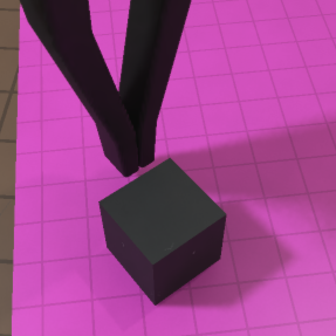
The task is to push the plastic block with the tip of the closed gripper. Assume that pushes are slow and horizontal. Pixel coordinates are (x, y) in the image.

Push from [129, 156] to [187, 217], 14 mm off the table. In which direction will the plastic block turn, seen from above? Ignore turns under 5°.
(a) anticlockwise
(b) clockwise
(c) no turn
b
